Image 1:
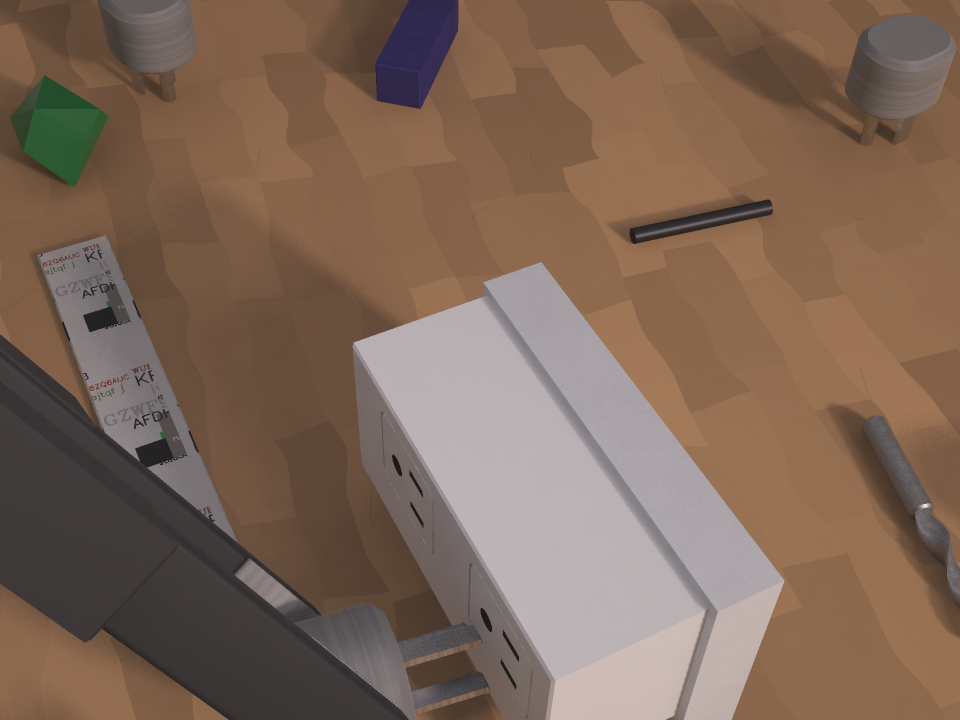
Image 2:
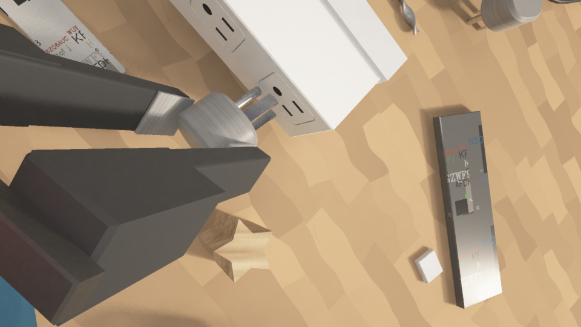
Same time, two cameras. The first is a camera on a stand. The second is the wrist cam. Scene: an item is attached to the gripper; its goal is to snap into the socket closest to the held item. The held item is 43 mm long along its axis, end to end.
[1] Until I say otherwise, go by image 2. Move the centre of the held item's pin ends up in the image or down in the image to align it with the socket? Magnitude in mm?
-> down, 7.2 mm

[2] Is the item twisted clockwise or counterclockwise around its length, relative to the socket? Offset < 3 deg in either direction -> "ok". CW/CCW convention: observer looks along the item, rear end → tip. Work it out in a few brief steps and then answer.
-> Across its tip, its midline runs from (256, 86) to (277, 109)
Matched to the socket, that would run from (257, 83) to (276, 111)
So it's rolled about 27° counterclockwise
Answer: counterclockwise

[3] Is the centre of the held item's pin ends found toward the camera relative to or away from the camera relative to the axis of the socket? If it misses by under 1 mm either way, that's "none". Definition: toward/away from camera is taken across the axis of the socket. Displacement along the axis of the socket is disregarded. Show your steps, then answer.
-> Image 2: tip at (266, 97), socket at (285, 100)
Image 1: tip at (475, 645), socket at (498, 641)
Let g be the gap along the axis, d the offset away from image 2's camera, and s the offset downward in image 2
s ≈ -7.2 mm
In image 2 it looks 5.6 mm out along the axis: 0.92 g + 0.39 d + 0.01 s = 5.6
In image 1 it looks -1.2 mm across the axis (down is positive): 0.55 d + 0.84 s = -1.2
Solving: g = 2.4 mm, d = 8.8 mm
Answer: away

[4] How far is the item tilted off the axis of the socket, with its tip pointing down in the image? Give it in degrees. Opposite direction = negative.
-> +8
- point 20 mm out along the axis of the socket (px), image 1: (415, 678)
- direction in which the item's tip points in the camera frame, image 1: [0.95, -0.23, 0.22]
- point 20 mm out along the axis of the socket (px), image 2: (257, 129)
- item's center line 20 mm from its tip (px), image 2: (235, 120)
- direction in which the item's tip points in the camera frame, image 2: [0.74, -0.59, 0.31]
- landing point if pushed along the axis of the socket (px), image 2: (270, 94)
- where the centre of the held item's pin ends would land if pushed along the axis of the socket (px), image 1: (484, 641)
